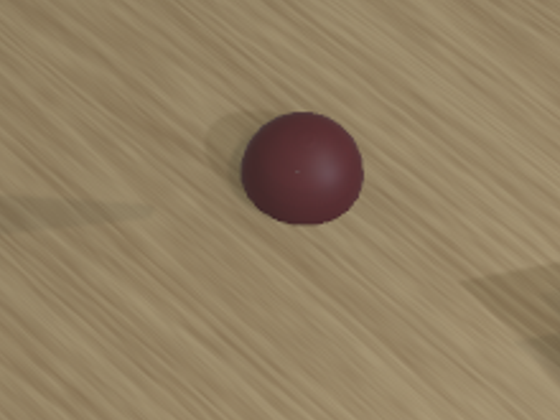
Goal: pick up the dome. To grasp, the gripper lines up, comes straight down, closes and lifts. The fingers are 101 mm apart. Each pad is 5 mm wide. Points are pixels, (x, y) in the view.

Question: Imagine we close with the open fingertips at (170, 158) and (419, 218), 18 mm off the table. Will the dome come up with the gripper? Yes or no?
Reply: No
